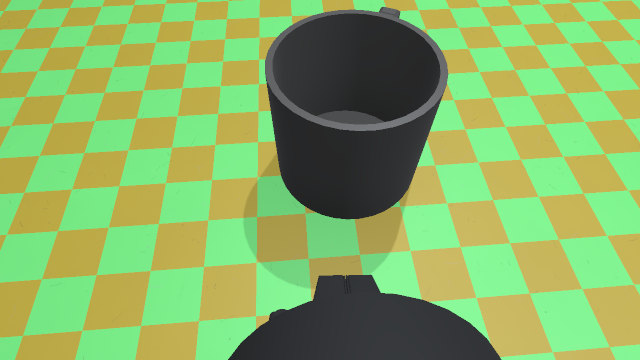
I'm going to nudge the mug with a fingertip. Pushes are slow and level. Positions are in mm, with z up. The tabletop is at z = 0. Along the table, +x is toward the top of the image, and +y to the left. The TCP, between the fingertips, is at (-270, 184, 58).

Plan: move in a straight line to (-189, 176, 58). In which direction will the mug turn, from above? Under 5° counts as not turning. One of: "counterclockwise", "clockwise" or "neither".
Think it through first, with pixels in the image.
The push goes from (345, 286) to (355, 121).
In the image, it goes mostly up.
The center of mass is at (352, 119). Projected to the push's height, it's at (356, 84).
The push's line passes through the center of mass.
Pushing up, through the center of mass, slides it with almost no turn.
Answer: neither
